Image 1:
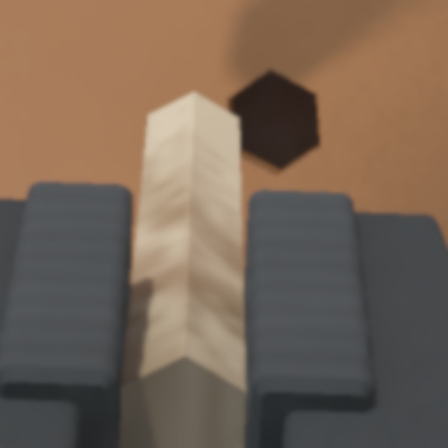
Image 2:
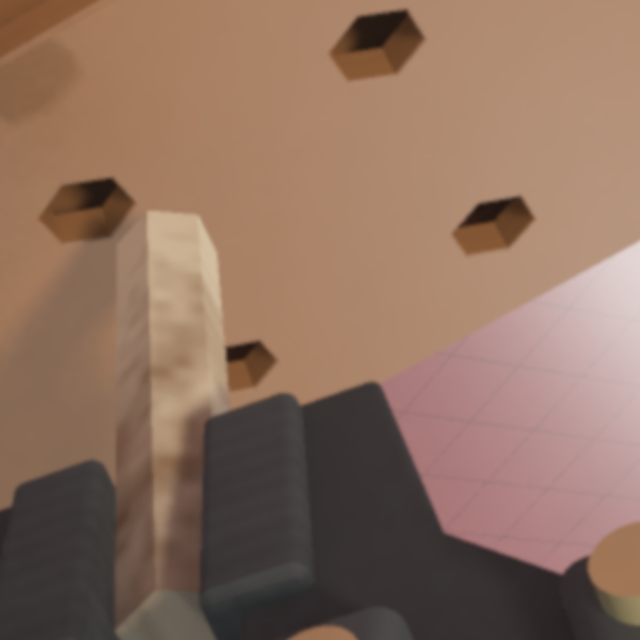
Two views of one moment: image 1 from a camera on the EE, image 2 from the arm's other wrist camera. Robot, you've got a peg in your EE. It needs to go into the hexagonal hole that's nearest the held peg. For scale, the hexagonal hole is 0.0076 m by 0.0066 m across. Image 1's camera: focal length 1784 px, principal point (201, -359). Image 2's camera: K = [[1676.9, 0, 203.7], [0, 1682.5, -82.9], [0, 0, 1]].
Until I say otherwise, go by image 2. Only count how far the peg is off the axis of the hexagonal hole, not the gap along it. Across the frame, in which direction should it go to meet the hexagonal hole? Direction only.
left

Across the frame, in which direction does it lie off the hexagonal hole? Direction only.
right

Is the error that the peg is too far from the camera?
No

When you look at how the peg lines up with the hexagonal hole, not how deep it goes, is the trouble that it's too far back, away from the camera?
No

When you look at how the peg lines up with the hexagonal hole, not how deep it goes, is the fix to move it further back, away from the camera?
Yes

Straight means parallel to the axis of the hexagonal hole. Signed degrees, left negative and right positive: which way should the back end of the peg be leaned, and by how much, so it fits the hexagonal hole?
+9.8°

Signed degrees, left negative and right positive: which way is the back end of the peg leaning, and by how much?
-9.8°

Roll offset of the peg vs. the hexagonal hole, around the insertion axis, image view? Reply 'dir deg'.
cw 6.9

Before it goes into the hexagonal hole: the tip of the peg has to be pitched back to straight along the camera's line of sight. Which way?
Toward the lens

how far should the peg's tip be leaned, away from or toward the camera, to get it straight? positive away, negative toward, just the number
-15.4°

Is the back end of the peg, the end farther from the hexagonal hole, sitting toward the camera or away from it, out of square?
Toward the camera
